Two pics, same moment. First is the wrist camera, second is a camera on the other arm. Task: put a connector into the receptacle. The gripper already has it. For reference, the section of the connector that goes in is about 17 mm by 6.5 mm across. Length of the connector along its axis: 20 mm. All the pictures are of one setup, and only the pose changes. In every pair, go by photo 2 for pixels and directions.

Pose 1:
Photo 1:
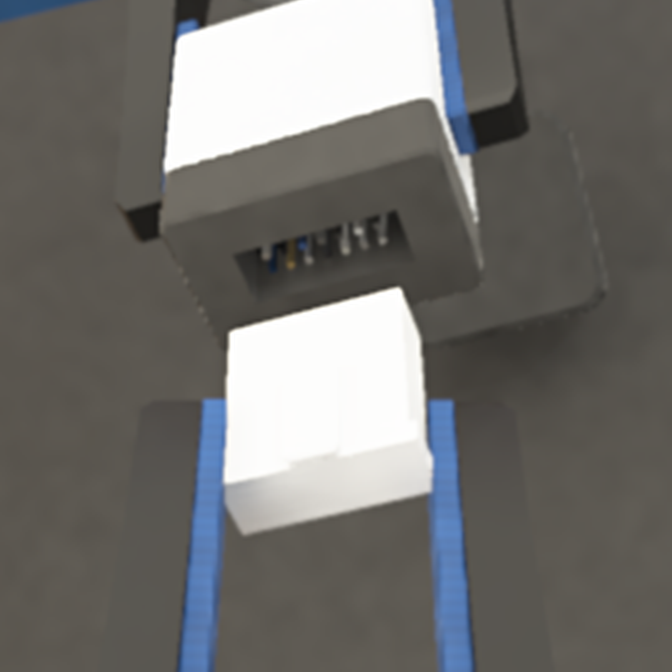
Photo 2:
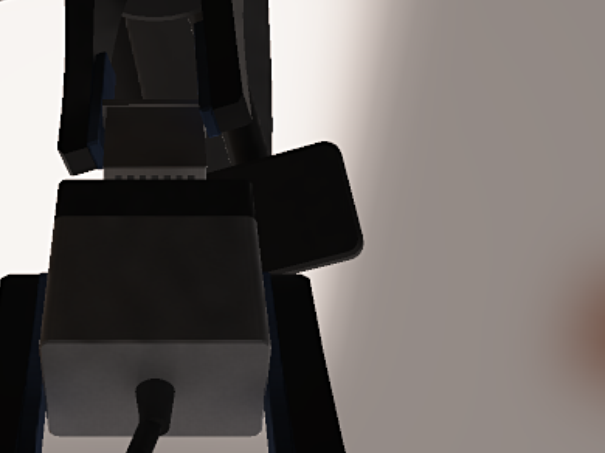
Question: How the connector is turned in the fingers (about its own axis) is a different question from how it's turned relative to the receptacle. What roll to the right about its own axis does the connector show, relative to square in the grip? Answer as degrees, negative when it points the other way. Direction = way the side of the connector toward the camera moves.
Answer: 19
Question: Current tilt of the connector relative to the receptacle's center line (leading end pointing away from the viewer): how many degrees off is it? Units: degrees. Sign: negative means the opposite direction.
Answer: 0
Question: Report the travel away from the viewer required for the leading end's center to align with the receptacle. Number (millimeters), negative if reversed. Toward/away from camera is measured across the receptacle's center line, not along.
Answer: 0.0
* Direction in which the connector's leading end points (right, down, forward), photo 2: [0.00, 0.67, -0.74]

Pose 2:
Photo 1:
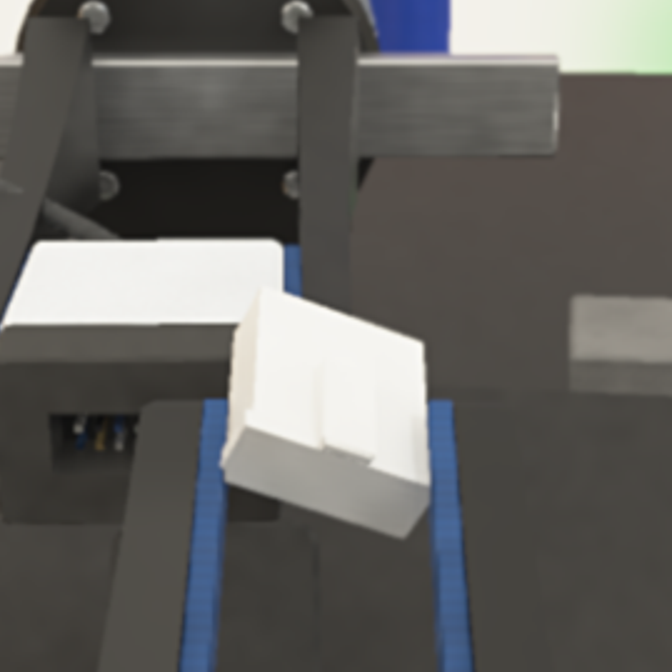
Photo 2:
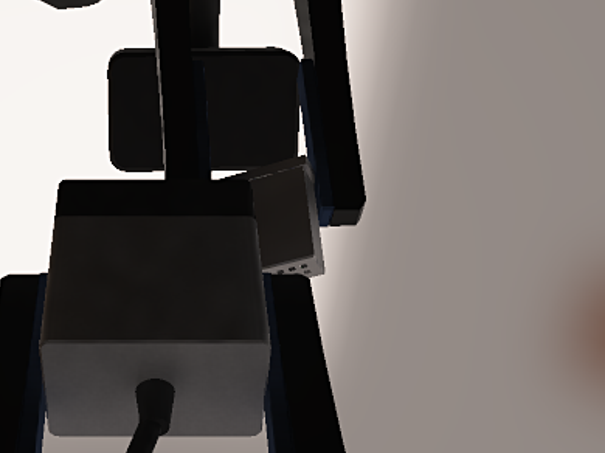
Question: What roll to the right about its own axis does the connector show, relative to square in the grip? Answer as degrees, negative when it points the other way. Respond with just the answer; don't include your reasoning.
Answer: -24
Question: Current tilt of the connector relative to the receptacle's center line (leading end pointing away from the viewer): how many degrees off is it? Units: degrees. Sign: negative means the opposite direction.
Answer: 17
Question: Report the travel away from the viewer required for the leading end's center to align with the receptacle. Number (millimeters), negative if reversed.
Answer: -14.1
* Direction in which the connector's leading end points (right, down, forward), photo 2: [0.03, 0.86, -0.52]
